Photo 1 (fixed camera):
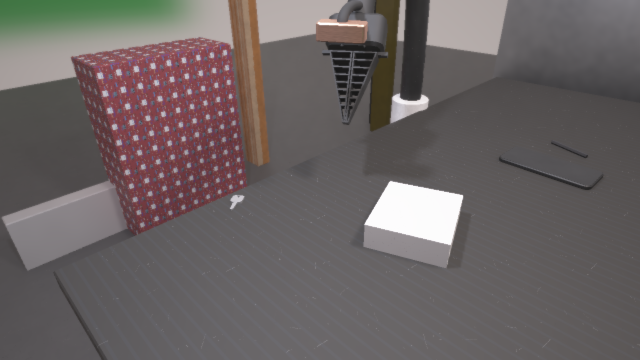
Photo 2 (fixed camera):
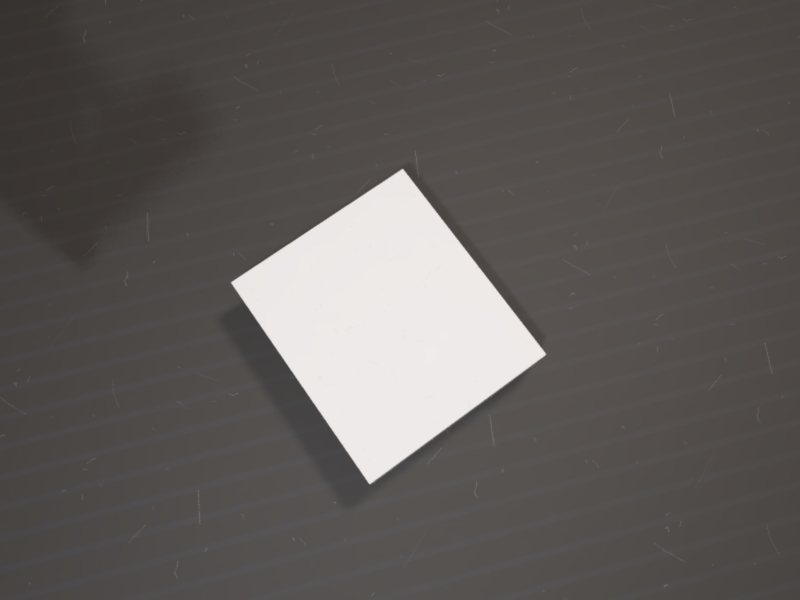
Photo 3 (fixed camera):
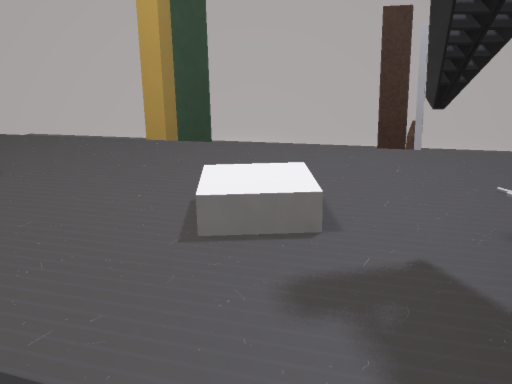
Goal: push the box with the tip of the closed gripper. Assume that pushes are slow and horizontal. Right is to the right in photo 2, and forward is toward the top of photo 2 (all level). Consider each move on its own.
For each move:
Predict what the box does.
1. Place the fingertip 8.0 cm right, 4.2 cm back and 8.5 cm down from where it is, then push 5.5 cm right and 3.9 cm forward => It slides along with almost no turn.
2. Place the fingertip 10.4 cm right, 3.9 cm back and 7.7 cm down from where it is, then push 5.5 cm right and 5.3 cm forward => It slides along with almost no turn.
